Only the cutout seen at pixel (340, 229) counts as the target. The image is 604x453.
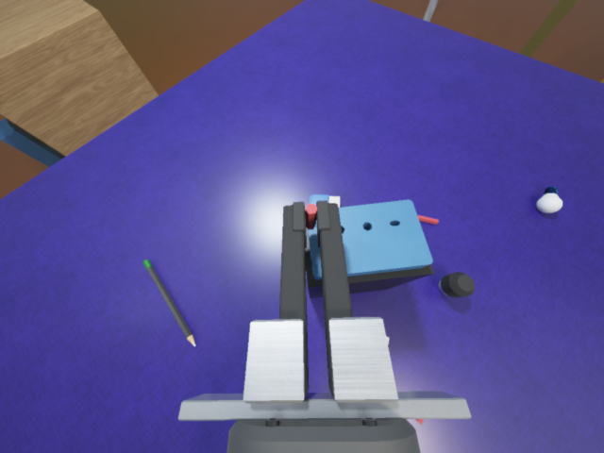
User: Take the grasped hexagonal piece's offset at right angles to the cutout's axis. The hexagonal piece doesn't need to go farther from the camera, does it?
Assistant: Yes, it does.
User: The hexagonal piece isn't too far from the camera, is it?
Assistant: No, it isn't.
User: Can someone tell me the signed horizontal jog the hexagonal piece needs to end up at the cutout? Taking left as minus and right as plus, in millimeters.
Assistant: +21.5 mm
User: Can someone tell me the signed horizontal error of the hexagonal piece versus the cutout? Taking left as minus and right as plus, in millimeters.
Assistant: -21.5 mm
